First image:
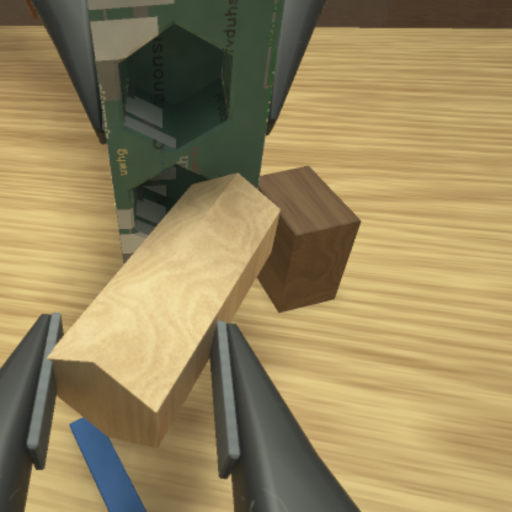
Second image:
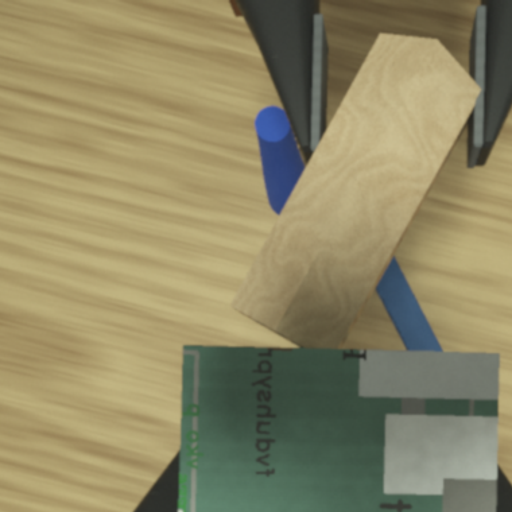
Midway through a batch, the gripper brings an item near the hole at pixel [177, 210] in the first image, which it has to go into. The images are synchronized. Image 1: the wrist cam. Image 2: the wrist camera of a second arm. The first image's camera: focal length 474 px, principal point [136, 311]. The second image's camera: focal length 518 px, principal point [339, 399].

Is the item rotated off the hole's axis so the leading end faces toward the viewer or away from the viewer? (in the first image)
Away
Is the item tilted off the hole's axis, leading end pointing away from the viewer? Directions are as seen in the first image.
Yes
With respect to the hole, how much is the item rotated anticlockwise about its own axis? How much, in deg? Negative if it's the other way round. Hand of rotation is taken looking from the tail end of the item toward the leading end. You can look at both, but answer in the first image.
-1
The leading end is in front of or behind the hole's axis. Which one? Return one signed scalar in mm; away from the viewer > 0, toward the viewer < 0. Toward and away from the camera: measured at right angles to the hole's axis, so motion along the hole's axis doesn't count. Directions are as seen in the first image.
-1.4
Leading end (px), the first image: [231, 218]
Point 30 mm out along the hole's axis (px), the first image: [179, 281]
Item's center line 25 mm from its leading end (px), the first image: [194, 271]
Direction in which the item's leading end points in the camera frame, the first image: [0.50, -0.67, 0.55]
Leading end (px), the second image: [283, 337]
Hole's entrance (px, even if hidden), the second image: [347, 372]
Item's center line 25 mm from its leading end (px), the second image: [333, 247]
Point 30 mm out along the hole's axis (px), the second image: [350, 253]
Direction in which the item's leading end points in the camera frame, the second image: [-0.49, 0.87, 0.03]
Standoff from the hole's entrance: 8.2 mm
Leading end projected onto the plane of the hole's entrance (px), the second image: [283, 370]
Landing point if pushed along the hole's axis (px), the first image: [229, 201]
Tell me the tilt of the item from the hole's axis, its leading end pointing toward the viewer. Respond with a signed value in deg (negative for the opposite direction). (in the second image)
-4
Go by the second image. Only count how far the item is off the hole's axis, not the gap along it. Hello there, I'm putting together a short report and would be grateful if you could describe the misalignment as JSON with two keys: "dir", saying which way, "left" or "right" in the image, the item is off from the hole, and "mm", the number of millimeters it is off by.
{"dir": "left", "mm": 15.9}
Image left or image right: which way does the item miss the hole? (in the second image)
Image left
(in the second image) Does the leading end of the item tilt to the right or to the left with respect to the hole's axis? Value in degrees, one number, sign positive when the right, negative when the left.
-28
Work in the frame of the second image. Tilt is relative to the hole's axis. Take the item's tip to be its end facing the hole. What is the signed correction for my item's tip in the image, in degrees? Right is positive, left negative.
28°
